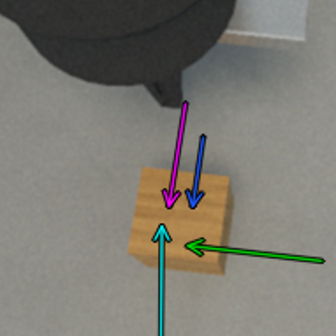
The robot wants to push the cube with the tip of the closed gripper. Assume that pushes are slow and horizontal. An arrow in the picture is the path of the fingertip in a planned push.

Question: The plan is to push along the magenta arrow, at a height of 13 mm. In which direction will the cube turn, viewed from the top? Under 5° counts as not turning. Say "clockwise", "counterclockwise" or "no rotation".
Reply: counterclockwise
